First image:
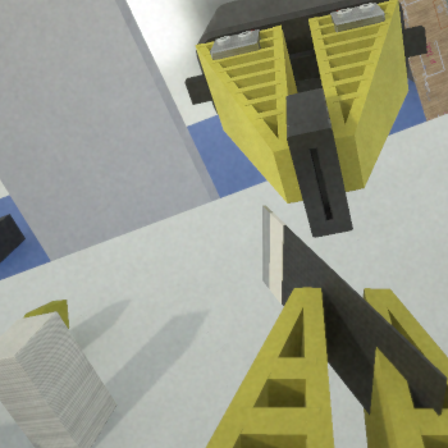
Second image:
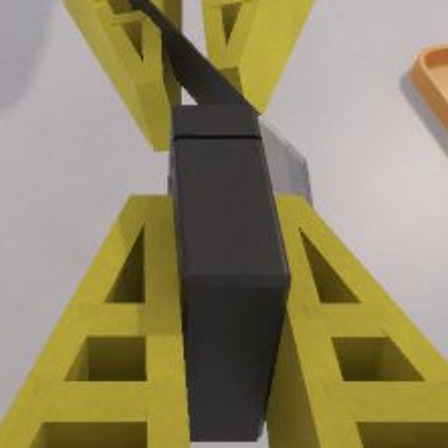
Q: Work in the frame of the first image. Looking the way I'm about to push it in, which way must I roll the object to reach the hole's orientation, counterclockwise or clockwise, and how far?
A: Counterclockwise, 17°.
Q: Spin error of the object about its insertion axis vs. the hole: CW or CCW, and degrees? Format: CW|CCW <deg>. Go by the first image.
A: CW 17
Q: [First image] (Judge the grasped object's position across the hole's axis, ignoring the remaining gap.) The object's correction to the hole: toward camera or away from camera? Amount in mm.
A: Toward camera, 11.4 mm.
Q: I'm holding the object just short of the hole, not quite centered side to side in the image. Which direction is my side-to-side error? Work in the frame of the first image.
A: Leftward.
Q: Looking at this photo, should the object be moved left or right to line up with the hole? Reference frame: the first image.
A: It should be moved right.
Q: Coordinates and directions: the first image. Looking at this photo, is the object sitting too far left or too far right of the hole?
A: It's sitting too far left.
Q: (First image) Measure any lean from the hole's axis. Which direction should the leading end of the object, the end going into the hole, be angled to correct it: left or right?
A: right
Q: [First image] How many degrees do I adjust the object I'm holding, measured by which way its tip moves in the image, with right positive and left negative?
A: 28°
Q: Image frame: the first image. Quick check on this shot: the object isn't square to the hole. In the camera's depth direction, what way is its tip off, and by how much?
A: Away from the camera, 8°
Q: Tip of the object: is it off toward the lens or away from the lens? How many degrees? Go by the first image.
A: Away from the lens, 8°
